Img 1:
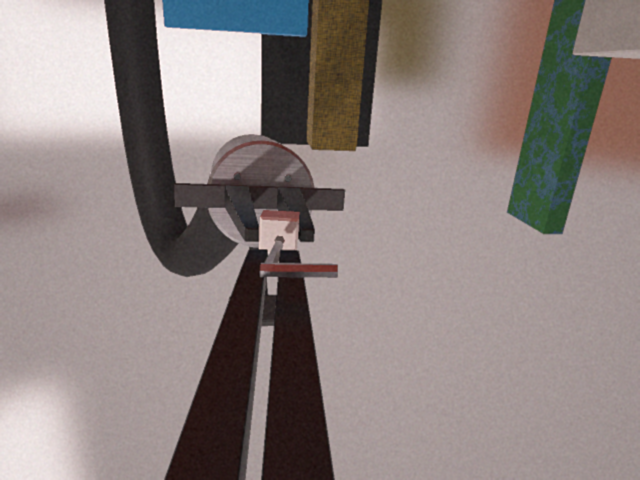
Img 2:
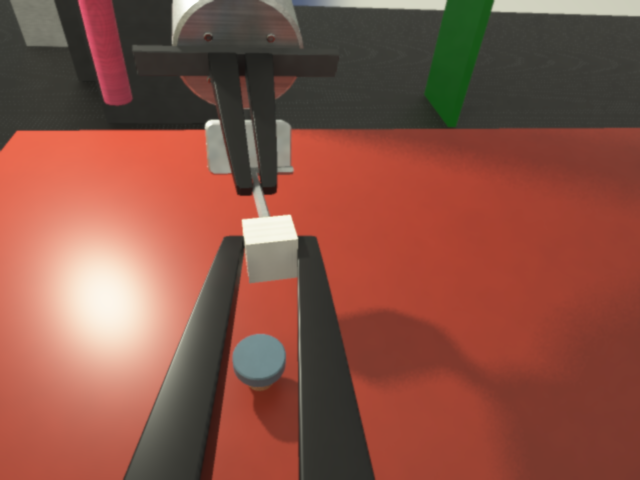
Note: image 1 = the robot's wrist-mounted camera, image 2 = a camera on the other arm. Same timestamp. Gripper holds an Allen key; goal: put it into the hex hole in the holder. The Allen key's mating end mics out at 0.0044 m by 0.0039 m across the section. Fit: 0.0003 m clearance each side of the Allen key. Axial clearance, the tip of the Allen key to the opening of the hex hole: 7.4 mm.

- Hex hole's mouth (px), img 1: [279, 240]
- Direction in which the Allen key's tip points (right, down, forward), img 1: [-0.02, -0.12, 0.99]
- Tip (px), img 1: [278, 245]
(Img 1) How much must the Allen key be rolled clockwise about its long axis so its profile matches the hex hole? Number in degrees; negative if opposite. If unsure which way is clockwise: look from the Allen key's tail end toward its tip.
3
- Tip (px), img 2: [265, 219]
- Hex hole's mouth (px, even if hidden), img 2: [268, 231]
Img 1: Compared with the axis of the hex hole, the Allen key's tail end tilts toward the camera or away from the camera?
Toward
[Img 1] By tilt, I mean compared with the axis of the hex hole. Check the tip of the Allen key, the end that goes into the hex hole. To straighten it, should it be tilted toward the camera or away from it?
Toward the camera
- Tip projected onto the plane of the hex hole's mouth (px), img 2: [268, 230]
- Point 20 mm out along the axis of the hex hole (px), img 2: [262, 203]
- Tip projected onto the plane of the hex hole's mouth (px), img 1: [279, 240]
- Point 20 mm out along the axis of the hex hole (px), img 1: [276, 253]
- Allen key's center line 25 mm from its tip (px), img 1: [275, 253]
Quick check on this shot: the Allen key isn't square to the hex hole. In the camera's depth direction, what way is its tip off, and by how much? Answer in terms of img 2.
Toward the camera, 9°
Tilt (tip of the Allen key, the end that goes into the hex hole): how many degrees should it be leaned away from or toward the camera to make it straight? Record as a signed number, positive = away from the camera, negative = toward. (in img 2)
9°
